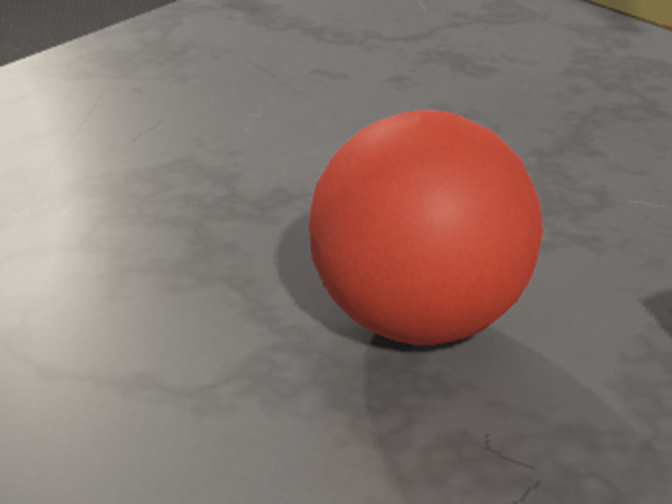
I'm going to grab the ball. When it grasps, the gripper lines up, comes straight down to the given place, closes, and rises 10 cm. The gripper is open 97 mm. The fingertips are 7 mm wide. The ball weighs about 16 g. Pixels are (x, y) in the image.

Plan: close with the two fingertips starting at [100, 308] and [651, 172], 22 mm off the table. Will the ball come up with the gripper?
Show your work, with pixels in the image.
Way in: clear.
The fingers overlap it by 15 mm from their tips.
Width at the pads: 35 mm
Once gripped, the pads press on it about 15° from head-on.
Weight: about 16 g
Center of mass: [424, 227], 6 mm horizontally from the middle of where it's gripped
The pads can hold that.
Answer: Yes.
